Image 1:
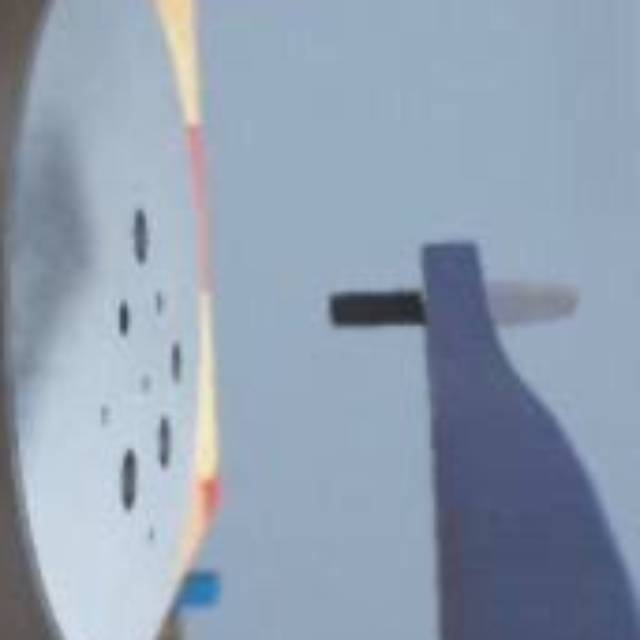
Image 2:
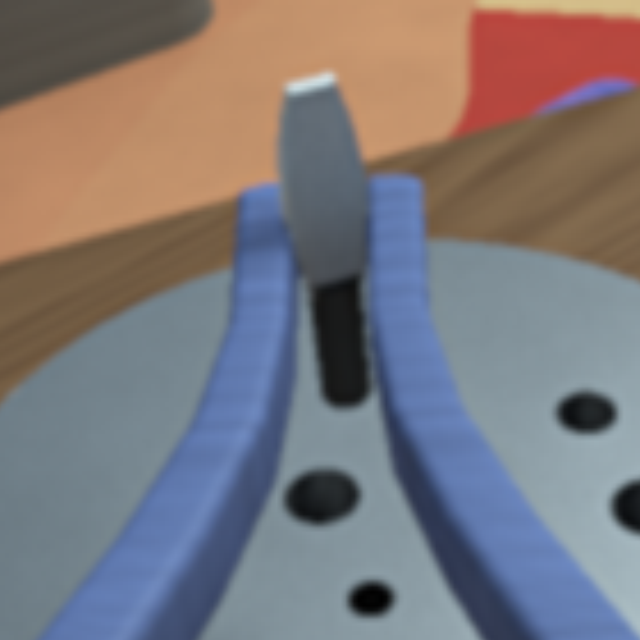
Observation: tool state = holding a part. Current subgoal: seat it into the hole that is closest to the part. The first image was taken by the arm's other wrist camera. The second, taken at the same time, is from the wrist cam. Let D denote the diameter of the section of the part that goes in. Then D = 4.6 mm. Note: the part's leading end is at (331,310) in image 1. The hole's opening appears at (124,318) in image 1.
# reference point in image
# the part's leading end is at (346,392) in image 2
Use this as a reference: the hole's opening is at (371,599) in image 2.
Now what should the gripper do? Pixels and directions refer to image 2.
It's lined up and straight, so push it straight in.
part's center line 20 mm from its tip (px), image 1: (483,305)
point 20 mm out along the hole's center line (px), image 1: (273,312)
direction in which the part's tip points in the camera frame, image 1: [-1.00, 0.05, 0.05]
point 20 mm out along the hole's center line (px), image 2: (354,454)
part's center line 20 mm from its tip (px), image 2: (325,210)
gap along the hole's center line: 27.7 mm
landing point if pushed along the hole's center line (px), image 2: (371,599)
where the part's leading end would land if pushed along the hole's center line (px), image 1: (124,318)
